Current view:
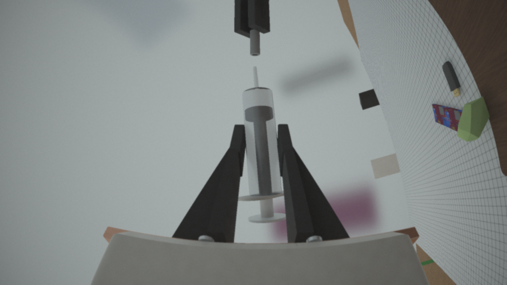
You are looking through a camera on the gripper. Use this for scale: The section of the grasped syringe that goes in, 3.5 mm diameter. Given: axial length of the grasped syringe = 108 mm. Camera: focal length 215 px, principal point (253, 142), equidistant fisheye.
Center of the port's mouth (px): (255, 54)
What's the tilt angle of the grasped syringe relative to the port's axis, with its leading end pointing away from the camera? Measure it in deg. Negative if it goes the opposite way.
14
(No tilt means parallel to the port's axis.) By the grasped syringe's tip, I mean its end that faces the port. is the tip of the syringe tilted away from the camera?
yes
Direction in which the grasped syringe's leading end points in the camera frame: [-0.08, -0.98, 0.16]
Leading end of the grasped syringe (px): (254, 67)
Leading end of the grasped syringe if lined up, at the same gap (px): (255, 65)
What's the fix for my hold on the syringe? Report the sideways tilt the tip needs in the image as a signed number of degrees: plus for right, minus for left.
4°
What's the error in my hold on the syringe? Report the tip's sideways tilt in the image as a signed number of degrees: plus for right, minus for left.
-4°
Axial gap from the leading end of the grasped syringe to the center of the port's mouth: 8.8 mm
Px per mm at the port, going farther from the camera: 0.4
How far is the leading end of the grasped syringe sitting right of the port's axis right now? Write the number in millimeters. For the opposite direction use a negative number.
-0.4
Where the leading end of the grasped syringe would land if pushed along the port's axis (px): (254, 56)
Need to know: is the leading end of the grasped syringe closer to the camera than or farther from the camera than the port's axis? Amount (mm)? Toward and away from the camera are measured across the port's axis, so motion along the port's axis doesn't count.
Can't tell exactly from this view: probably between 1.0 mm farther and 12.0 mm farther. A closer look or another angle would help.
